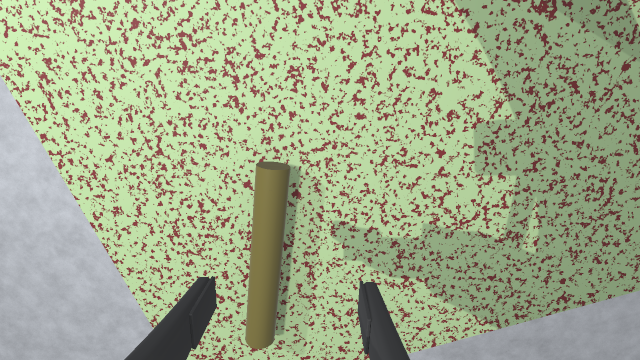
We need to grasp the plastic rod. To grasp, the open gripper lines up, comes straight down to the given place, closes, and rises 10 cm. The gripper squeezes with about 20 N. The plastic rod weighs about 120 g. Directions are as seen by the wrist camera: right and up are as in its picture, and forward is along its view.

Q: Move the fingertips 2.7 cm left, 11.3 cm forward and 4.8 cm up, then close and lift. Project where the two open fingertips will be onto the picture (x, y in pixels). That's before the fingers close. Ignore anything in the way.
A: (229, 187) and (311, 189)

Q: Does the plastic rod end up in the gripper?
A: No
